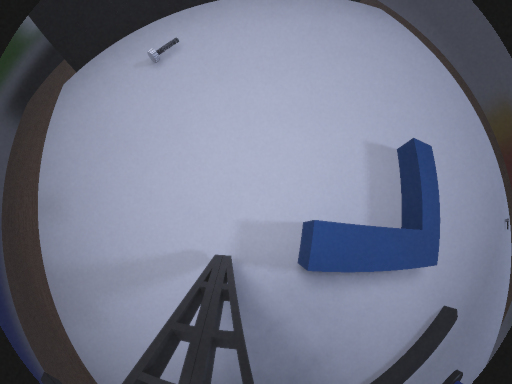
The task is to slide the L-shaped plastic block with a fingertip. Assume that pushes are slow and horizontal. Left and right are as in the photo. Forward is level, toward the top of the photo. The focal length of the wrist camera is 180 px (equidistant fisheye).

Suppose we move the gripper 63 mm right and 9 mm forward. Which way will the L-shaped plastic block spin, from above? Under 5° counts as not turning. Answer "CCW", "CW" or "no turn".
no turn

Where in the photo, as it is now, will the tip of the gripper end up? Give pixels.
[330, 242]
